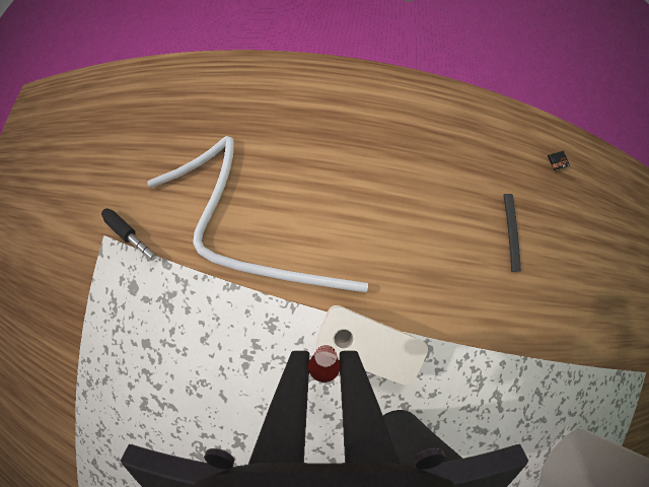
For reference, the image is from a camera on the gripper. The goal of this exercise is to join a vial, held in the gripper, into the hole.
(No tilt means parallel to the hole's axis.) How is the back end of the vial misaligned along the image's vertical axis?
Tilted up
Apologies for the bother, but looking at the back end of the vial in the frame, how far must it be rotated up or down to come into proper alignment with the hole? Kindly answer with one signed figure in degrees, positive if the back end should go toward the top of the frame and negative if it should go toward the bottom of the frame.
-8°
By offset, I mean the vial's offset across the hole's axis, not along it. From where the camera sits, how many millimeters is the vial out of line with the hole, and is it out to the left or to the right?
10 mm, to the left
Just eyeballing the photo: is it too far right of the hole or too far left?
It's too far left.
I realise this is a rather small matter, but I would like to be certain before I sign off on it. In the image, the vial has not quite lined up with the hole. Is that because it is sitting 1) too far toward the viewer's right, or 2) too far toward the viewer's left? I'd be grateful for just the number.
2
